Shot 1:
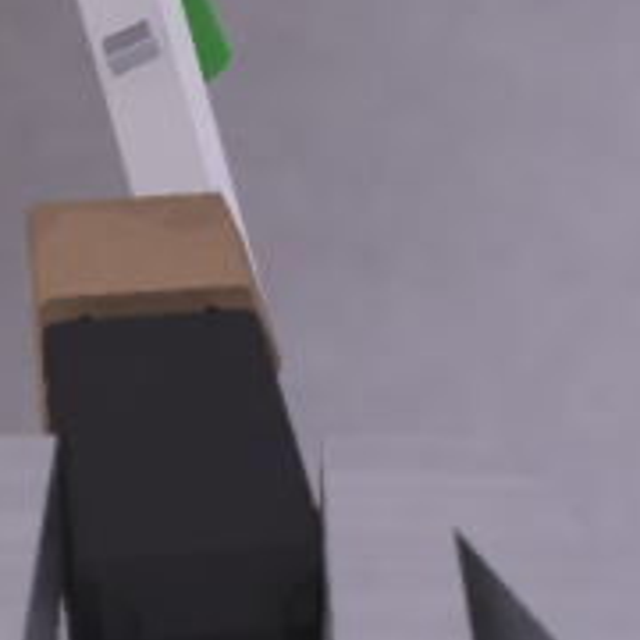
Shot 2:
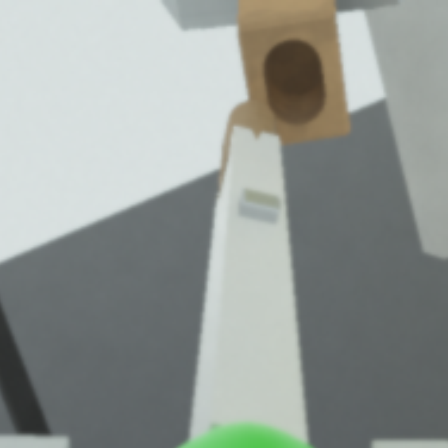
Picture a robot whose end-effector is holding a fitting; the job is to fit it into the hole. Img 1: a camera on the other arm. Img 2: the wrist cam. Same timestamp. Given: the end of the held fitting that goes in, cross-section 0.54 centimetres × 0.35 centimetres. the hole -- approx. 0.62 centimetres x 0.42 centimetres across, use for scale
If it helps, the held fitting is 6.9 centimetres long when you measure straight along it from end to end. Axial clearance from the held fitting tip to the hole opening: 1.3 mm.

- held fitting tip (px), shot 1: [227, 349]
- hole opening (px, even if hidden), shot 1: [128, 306]
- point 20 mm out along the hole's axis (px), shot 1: [84, 89]
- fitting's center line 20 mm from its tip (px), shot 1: [165, 127]
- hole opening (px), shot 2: [294, 83]
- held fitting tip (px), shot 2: [248, 135]
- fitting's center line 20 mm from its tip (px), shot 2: [245, 249]
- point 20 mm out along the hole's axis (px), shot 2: [299, 193]
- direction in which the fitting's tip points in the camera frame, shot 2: [0.00, -0.59, 0.81]
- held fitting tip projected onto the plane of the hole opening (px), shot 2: [248, 129]
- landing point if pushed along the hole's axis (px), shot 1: [232, 365]
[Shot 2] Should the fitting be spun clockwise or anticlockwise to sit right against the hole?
anticlockwise
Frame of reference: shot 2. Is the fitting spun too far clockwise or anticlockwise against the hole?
clockwise
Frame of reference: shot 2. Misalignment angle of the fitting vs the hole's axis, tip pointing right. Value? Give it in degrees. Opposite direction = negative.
0
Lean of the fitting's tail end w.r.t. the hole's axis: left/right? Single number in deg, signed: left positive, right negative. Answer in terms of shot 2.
0
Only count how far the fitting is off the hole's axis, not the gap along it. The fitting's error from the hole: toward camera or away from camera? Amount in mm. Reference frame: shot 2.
Away from camera, 3.4 mm.
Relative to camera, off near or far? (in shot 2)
Far
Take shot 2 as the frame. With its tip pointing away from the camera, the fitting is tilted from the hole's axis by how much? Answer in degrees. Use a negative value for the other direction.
1
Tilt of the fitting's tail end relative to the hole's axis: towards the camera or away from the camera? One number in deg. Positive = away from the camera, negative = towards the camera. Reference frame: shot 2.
-1
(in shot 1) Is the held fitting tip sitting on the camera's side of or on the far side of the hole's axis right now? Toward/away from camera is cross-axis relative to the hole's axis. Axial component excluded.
far side
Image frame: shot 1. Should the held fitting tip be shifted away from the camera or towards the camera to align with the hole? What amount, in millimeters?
3.5 mm towards
